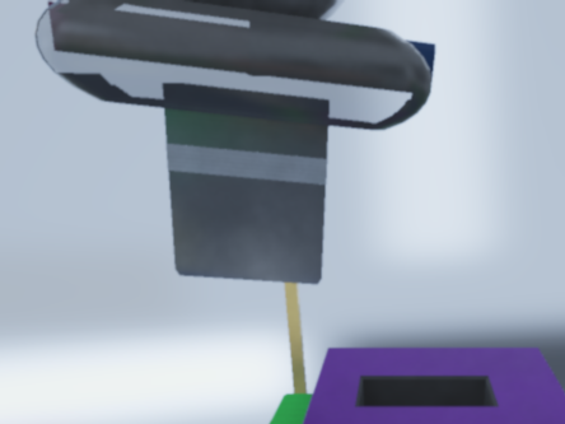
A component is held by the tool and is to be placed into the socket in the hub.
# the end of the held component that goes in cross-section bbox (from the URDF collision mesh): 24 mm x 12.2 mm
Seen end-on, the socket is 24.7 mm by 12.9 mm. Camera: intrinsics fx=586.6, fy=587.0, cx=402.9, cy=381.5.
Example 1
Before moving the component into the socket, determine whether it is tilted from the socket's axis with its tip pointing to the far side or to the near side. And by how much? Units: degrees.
Far side, 3°
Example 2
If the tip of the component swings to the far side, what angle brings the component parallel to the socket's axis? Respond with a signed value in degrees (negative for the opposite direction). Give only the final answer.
-3
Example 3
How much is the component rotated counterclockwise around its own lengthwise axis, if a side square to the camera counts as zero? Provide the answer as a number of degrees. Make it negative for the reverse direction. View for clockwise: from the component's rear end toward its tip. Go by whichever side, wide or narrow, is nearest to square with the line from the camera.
-6
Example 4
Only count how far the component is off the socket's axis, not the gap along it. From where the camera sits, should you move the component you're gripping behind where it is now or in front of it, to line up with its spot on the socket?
In front
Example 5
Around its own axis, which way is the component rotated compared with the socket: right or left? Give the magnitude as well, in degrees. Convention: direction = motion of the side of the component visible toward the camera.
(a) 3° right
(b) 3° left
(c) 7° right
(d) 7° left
c
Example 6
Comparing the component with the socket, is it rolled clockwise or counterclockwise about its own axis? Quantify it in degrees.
Counterclockwise, 7°
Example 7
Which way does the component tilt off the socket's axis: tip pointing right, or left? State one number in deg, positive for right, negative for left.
-6
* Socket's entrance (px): (425, 390)
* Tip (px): (253, 270)
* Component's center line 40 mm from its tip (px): (251, 6)
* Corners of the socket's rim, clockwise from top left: (363, 376), (485, 376), (495, 405), (358, 405)
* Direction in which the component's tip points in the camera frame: [-0.11, 0.89, 0.44]
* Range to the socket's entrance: 11.2 cm
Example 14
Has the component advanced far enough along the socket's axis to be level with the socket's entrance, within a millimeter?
No
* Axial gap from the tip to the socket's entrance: 22.6 mm
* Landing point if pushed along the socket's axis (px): (265, 386)
